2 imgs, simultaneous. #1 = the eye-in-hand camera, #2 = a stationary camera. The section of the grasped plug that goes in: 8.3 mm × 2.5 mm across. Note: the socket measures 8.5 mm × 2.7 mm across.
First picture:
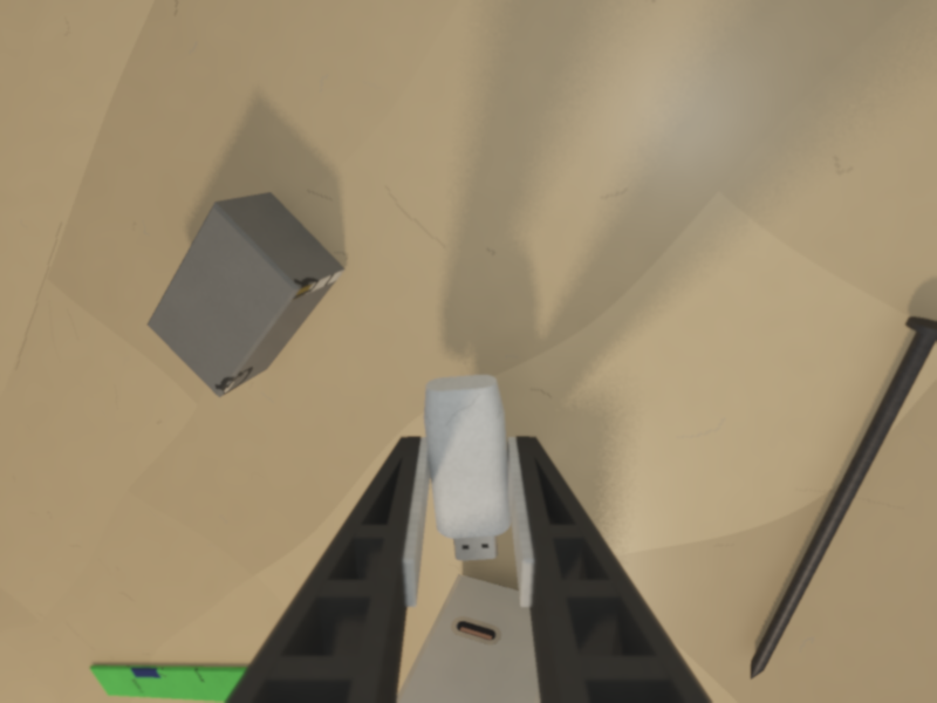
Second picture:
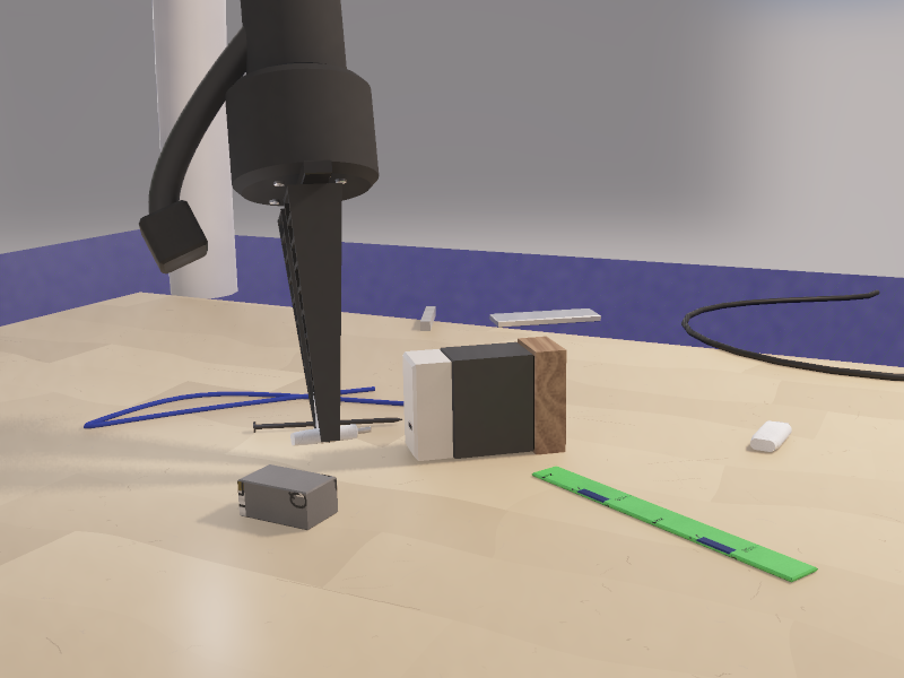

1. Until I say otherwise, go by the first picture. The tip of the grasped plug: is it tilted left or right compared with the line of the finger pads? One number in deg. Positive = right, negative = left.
4

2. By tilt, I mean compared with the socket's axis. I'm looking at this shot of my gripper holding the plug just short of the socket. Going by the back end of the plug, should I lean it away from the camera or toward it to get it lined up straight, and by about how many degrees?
Toward the camera, 2°

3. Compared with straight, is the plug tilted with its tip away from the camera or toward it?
It's tilted with its tip toward the camera.

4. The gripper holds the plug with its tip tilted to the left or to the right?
The tip is tilted to the right.

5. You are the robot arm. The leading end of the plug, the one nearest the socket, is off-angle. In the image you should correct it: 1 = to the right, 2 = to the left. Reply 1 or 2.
2

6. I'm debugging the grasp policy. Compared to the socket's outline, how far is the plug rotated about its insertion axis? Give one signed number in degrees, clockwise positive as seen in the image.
-20°
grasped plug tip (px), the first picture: [476, 556]
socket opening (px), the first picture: [476, 630]
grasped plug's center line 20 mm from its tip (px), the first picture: [468, 466]
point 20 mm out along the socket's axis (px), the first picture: [476, 554]
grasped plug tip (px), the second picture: [369, 429]
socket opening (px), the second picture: [410, 426]
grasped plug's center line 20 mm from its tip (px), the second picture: [327, 434]
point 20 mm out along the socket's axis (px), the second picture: [368, 429]
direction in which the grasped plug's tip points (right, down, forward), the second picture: [0.95, -0.10, 0.30]
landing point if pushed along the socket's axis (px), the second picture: [410, 426]
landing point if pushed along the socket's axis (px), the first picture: [476, 630]

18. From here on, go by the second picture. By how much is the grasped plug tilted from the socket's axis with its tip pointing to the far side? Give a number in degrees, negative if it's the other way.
4

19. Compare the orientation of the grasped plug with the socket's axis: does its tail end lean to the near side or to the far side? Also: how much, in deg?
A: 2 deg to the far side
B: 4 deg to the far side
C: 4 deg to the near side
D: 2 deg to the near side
C

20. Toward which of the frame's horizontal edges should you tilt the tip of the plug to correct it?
Toward the bottom edge

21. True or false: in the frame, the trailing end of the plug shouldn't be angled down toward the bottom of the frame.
True
